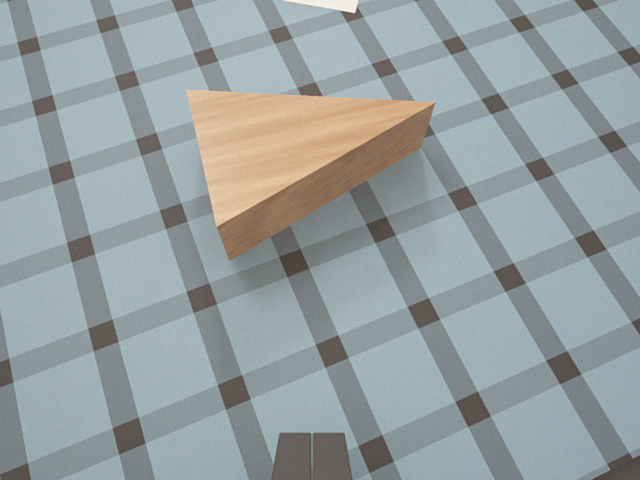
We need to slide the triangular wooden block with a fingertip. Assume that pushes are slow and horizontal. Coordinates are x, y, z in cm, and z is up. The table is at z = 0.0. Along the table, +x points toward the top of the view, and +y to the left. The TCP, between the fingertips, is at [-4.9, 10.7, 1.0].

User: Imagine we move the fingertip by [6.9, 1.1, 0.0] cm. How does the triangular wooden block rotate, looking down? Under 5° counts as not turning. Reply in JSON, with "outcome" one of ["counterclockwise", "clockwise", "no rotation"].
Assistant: {"outcome": "clockwise"}
